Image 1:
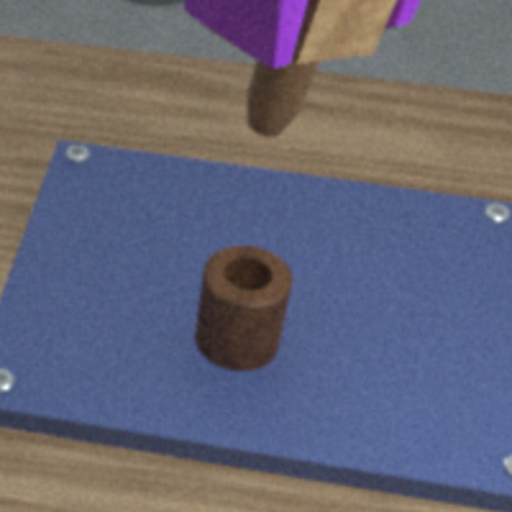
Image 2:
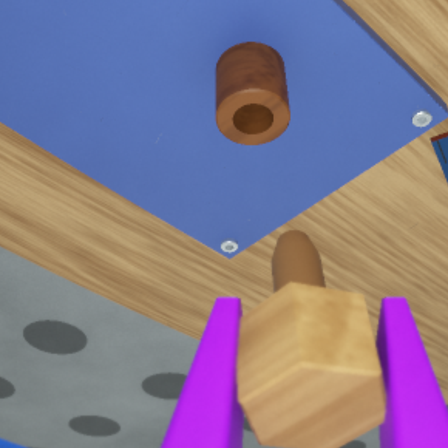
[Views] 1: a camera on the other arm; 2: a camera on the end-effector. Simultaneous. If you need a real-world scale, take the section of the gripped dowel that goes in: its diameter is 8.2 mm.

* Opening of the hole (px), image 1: [248, 273]
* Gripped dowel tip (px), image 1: [265, 123]
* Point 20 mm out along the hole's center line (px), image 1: [263, 182]
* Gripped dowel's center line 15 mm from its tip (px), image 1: [294, 44]
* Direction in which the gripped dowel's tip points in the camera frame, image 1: [-0.14, 0.56, 0.81]
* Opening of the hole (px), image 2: [253, 119]
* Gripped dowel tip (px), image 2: [293, 242]
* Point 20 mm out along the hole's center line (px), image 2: [257, 190]
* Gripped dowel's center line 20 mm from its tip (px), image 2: [305, 329]
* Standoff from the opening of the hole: 35 mm
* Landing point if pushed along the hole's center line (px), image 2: [278, 106]
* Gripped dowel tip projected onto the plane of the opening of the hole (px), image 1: [237, 296]

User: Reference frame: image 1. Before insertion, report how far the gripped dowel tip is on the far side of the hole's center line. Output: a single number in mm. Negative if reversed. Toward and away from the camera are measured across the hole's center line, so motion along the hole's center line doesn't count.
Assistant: -6

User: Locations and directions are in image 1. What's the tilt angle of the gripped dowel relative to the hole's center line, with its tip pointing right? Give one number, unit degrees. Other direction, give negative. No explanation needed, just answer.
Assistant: -8

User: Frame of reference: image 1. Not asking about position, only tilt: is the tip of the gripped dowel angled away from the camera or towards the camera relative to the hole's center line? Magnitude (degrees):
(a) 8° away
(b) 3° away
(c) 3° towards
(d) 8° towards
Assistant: a

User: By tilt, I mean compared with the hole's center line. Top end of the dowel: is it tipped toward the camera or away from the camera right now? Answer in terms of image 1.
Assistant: toward
